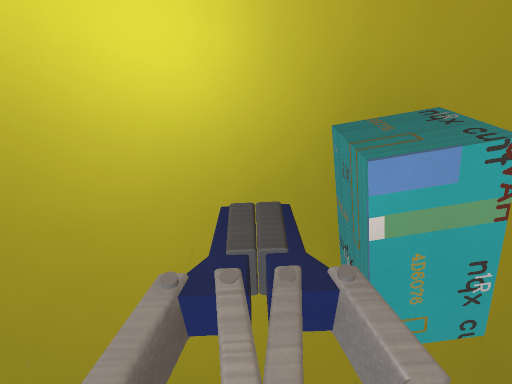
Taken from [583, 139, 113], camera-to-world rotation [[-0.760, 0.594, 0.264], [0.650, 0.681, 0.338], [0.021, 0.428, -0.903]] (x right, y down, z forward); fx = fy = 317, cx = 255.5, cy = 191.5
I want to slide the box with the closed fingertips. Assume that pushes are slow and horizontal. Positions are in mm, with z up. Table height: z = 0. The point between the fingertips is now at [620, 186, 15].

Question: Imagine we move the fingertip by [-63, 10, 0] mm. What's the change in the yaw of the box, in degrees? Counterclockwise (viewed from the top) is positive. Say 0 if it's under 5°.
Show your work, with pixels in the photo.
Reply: The push goes from [256, 224] to [425, 133].
In the photo, it goes mostly right.
The center of mass is at [405, 227]. Projected to the push's height, it's at [399, 220].
The push's line passes above the center of mass.
Pushing right, above the center of mass, turns it clockwise.
Answer: -46
